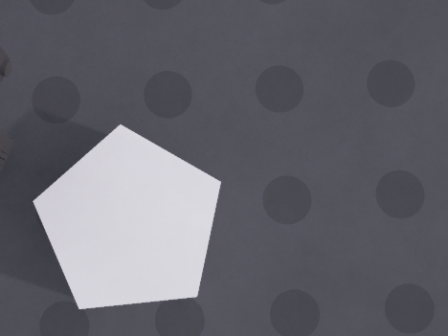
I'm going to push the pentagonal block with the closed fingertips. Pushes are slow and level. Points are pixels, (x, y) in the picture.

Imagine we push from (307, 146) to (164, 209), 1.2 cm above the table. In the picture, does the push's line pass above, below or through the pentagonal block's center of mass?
Through it

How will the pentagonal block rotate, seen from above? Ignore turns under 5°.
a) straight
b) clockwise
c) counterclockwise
a
